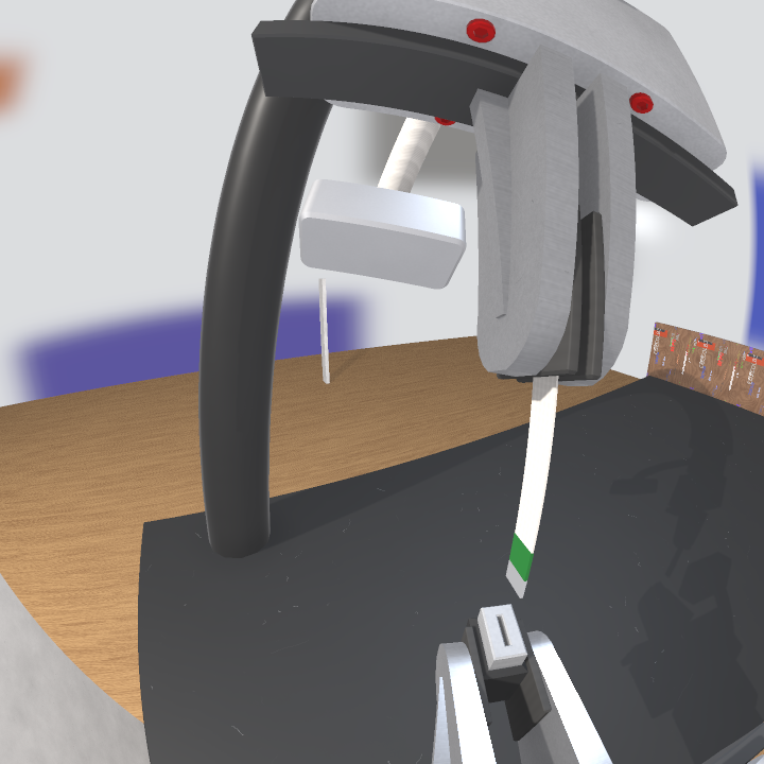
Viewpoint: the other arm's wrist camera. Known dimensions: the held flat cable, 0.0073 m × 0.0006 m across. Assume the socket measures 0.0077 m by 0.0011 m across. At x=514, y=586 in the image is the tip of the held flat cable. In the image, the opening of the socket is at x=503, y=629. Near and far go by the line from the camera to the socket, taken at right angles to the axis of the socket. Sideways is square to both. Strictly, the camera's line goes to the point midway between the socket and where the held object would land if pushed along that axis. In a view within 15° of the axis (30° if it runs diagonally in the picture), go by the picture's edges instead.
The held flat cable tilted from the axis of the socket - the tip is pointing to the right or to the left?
right
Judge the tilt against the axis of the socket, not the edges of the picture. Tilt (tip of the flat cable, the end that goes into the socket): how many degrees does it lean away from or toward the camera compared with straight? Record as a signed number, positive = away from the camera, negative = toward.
-10°
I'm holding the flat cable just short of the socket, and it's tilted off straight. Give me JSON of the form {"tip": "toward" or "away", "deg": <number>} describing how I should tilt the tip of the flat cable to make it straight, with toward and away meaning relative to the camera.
{"tip": "away", "deg": 10}
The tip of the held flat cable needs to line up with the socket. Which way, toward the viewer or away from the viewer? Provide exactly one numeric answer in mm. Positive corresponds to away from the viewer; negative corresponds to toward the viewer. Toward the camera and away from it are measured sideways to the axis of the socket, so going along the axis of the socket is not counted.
-2
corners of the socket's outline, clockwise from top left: x=497, y=615, x=502, y=615, x=510, y=644, x=505, y=645
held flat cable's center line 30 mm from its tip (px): x=540, y=431
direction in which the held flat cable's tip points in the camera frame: [-0.01, 0.99, 0.12]
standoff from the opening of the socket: 12 mm
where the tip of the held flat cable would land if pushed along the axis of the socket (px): x=500, y=621
